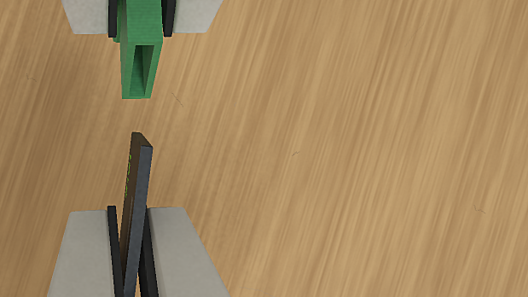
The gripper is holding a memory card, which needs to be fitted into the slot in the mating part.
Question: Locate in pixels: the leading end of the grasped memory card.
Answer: (141,138)
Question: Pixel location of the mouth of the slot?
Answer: (140,73)
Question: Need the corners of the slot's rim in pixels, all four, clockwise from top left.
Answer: (135,45), (154,45), (144,96), (128,96)
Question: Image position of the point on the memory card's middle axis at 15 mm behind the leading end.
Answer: (132,216)
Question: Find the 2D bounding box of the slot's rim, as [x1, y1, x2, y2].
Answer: [128, 45, 154, 96]
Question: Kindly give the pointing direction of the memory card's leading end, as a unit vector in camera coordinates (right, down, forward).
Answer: [0.11, -0.97, -0.23]
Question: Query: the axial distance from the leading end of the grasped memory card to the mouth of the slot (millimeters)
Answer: 16.2
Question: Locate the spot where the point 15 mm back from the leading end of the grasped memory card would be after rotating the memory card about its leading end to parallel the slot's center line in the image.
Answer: (144,217)
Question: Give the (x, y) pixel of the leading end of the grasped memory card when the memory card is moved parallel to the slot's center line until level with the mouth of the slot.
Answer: (138,56)
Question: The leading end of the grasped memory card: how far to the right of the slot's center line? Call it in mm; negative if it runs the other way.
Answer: -0.3
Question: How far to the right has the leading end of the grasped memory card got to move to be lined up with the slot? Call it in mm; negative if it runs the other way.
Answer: 0.3
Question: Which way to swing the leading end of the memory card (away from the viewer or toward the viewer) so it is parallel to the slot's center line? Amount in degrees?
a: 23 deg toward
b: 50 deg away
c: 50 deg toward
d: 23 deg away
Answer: d
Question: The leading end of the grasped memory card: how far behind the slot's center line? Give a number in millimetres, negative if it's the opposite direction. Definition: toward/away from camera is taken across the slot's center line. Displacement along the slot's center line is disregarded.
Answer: -7.9
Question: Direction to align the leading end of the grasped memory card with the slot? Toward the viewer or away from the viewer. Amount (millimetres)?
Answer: 7.9 mm away
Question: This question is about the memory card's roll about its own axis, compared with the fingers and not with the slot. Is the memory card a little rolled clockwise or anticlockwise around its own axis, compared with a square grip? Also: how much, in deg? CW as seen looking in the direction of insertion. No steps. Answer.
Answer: 1 deg anticlockwise
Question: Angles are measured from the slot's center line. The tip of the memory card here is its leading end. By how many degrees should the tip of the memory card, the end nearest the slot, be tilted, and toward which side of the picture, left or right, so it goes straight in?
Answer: 9° to the left
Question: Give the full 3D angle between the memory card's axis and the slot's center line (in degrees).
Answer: 25
